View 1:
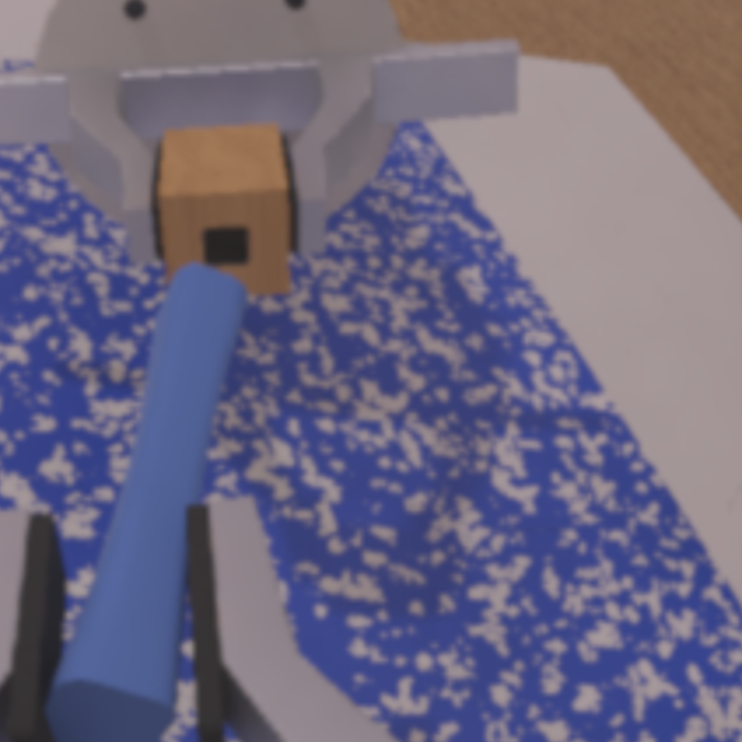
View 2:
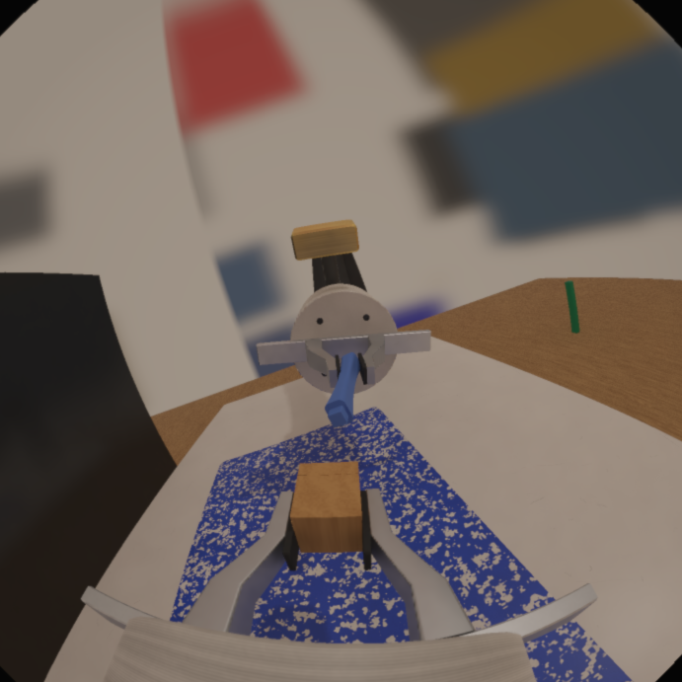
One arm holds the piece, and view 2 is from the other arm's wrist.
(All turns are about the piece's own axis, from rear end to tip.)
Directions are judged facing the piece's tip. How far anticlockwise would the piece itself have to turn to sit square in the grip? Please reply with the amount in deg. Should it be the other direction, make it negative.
-23
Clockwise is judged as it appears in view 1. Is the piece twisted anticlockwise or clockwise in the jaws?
clockwise
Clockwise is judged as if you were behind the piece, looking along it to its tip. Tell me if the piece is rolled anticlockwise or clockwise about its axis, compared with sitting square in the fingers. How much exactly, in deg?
clockwise, 23 degrees
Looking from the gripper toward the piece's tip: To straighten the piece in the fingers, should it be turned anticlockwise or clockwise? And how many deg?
anticlockwise, 23 degrees
